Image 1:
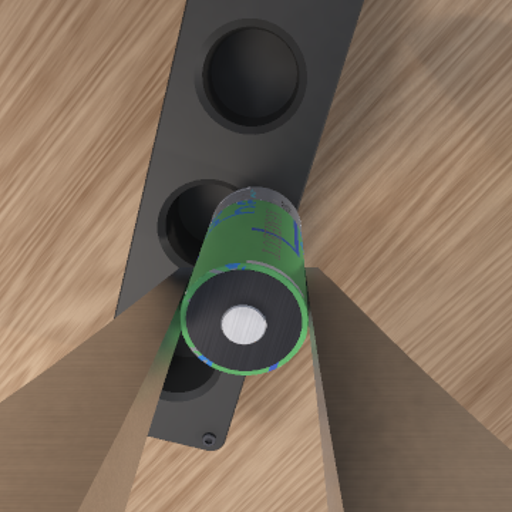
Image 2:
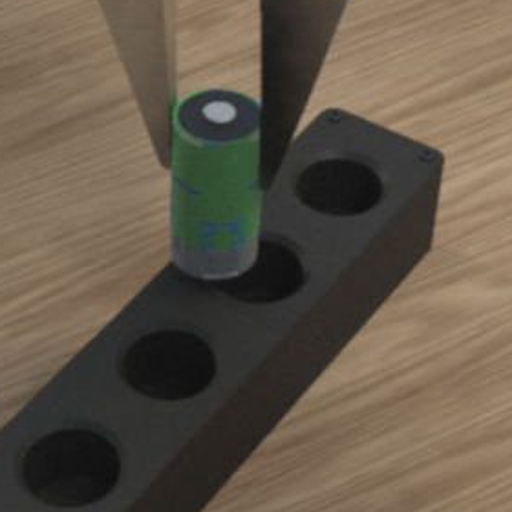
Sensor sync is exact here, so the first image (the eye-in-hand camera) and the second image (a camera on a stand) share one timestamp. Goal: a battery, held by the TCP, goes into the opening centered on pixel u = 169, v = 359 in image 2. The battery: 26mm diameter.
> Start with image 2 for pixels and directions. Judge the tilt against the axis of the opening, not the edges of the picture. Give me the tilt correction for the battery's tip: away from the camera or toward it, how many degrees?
Away from the camera, 3°
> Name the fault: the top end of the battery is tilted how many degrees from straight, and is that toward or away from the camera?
3 degrees away from the camera
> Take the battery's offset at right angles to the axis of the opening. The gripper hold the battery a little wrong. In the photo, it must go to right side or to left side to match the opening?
Left side
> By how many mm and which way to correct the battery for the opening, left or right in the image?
13 mm left
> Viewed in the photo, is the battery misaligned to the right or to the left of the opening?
Right
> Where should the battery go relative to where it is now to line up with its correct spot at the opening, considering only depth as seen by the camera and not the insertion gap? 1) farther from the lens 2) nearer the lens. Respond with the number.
2
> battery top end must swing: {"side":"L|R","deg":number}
{"side":"L","deg":2}
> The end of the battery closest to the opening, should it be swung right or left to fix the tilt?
It should be swung right.
